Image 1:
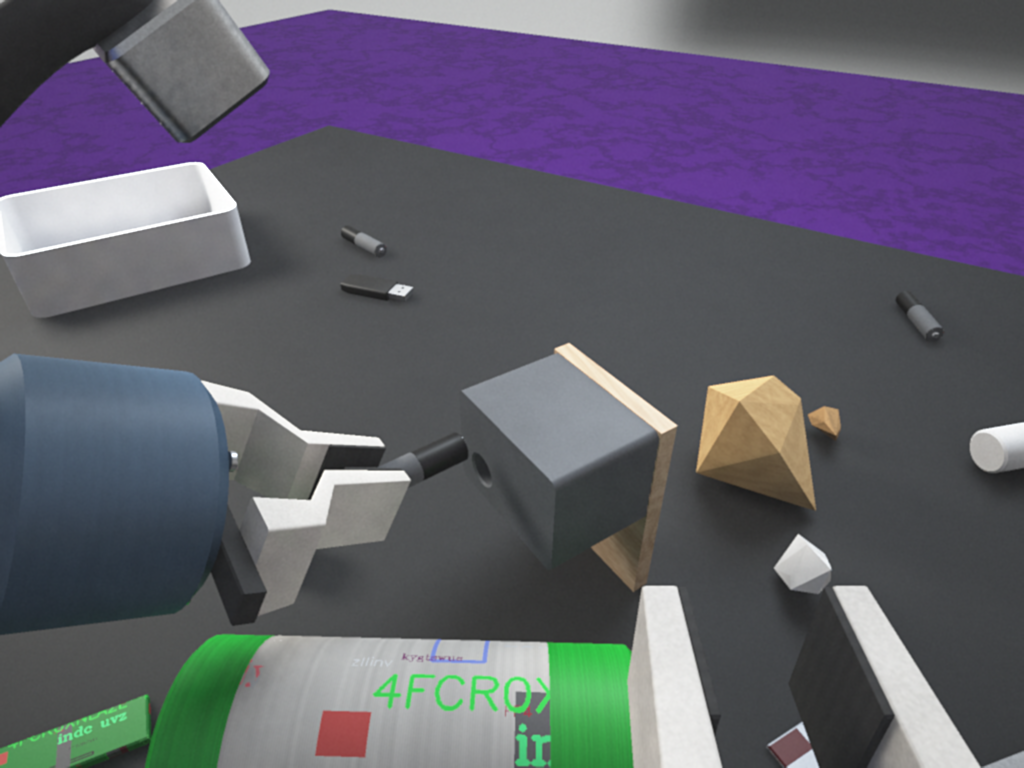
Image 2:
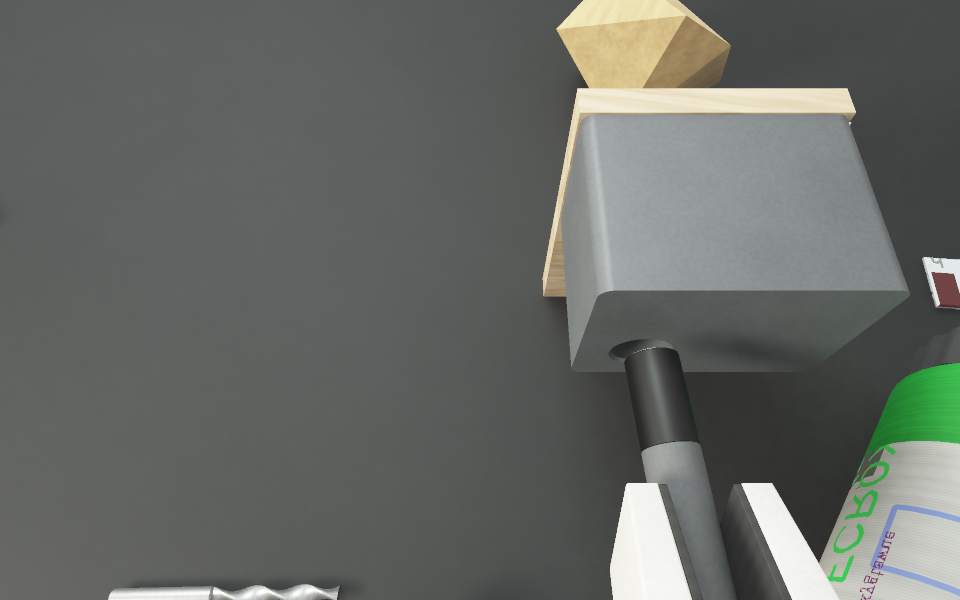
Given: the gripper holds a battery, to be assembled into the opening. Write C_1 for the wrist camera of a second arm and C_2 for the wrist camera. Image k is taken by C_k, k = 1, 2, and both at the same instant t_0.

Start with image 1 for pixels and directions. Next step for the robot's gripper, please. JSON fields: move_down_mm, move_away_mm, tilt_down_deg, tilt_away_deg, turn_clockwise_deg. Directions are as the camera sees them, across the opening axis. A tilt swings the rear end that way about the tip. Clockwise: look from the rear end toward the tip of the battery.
{"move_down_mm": 10.8, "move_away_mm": 8.8, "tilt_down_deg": -2, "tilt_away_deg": 4, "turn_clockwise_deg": 0}
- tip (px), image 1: (460,445)
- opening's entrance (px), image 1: (481,469)
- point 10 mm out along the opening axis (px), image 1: (457,480)
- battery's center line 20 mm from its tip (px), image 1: (411,469)
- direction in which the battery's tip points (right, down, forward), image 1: [0.79, -0.34, 0.50]
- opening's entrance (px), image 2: (640,351)
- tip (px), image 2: (650,357)
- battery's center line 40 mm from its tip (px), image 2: (698,581)
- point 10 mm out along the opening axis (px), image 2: (645,395)
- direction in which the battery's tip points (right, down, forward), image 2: [-0.06, -0.87, 0.48]
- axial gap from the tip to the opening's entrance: 7 mm
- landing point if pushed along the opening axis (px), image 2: (646,325)
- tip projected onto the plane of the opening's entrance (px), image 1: (477,438)
